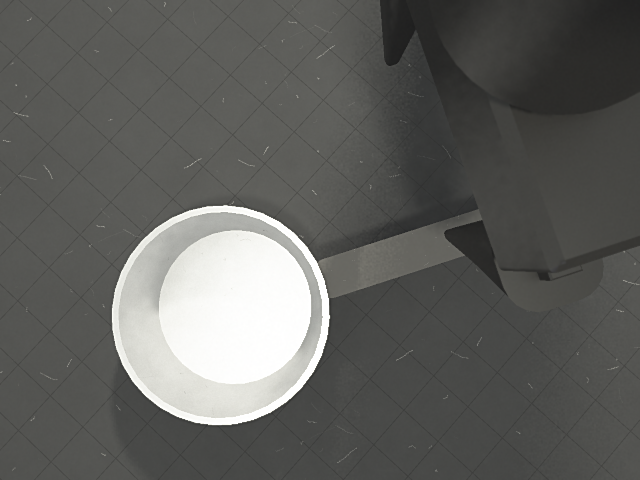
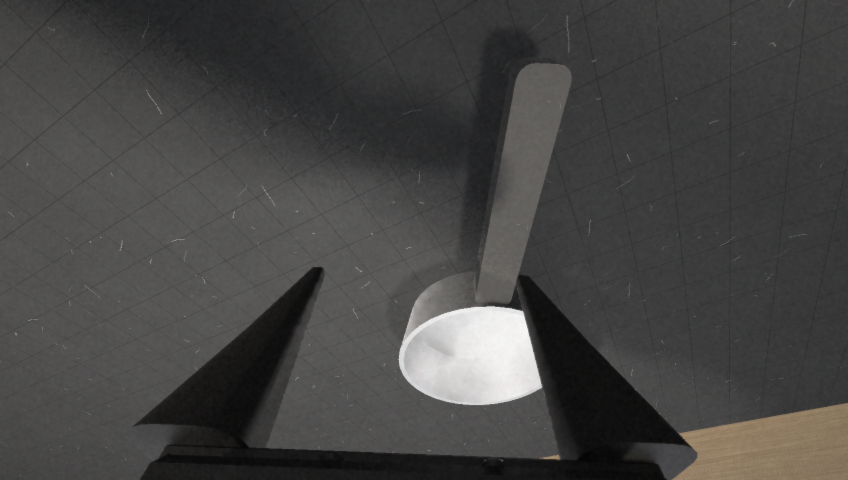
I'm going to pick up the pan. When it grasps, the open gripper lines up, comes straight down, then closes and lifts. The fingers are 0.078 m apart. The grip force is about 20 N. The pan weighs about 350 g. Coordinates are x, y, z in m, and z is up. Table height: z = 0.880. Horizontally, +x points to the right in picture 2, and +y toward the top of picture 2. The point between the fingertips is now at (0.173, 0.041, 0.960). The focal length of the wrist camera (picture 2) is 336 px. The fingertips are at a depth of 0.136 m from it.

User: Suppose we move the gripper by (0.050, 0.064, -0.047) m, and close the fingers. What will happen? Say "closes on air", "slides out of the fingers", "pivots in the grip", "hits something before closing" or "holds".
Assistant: pivots in the grip

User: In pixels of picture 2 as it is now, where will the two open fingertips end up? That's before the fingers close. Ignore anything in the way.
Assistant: (450, 76) and (643, 84)

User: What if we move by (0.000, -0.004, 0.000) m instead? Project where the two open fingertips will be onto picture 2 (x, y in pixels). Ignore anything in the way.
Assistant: (326, 279) and (514, 287)

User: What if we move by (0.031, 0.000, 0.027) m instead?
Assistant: (394, 326) and (623, 335)
